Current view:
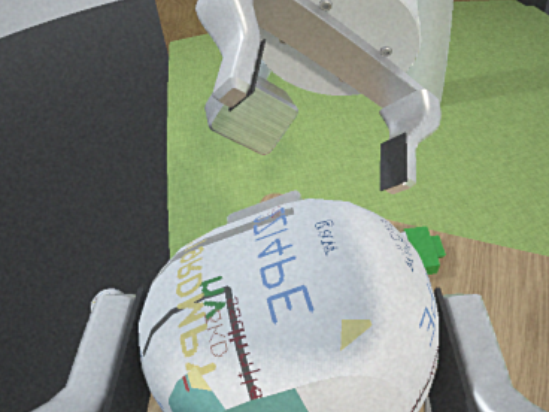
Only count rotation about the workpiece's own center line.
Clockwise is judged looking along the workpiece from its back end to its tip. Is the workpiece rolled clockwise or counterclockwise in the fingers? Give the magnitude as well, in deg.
19° counterclockwise
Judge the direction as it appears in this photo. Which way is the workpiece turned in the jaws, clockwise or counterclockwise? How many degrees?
19° counterclockwise
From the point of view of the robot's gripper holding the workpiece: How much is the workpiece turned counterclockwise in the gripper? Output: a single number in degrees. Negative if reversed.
19
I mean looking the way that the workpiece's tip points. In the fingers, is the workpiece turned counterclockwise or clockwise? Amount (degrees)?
19° counterclockwise
